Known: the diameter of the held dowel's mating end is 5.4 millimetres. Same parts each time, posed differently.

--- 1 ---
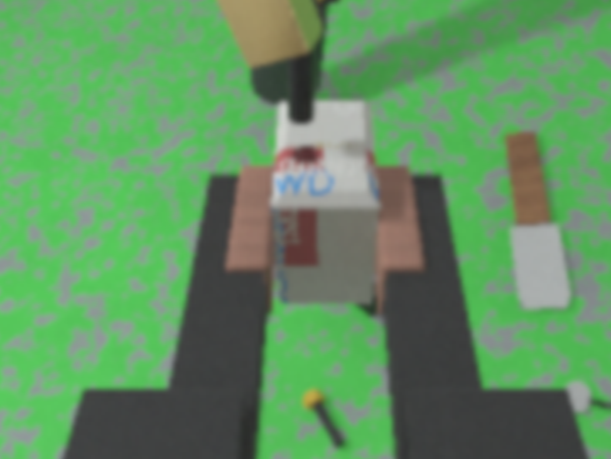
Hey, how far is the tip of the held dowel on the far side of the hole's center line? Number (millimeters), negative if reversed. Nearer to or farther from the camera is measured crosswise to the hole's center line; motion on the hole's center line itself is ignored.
2.4

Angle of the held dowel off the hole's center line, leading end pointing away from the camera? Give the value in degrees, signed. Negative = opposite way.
-4
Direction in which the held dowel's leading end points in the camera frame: [-0.02, 0.74, 0.67]

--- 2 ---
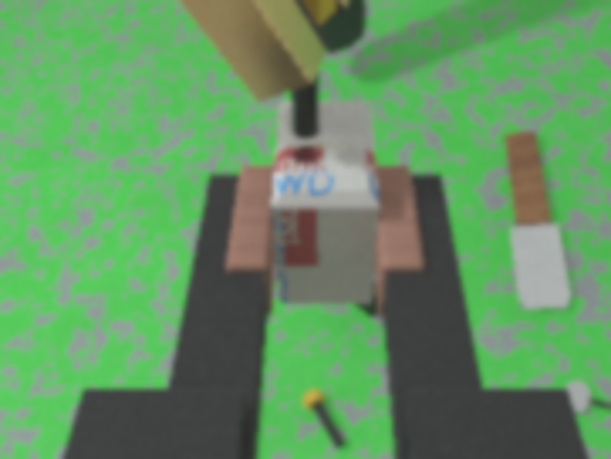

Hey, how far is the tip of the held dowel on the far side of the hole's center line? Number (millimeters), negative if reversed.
0.0

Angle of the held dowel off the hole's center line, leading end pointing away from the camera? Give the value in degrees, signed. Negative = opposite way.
0
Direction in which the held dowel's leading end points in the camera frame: [0.00, 0.69, 0.72]
